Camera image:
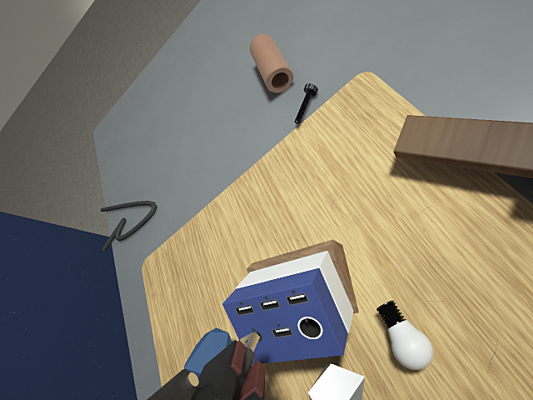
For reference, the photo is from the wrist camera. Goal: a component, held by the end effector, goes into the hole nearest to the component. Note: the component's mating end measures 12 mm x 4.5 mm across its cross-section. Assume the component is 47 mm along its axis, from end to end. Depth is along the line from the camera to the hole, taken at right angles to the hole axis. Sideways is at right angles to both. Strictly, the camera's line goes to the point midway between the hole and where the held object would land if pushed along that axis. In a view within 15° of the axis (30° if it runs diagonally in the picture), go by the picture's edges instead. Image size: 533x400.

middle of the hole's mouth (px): (269, 304)
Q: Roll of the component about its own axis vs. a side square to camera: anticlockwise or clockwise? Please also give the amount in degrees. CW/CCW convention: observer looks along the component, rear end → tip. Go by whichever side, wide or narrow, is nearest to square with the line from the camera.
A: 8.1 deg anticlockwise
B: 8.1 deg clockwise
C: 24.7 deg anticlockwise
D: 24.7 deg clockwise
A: D
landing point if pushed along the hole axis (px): (271, 304)
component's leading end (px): (250, 337)
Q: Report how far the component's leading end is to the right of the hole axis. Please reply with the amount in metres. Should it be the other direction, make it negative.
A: 0.0010
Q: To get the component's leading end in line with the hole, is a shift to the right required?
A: no
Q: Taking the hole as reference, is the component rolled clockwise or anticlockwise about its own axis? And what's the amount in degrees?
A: 16.8 deg anticlockwise
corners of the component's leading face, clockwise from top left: (240, 338), (254, 330), (260, 336), (246, 344)
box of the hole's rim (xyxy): [259, 299, 279, 310]
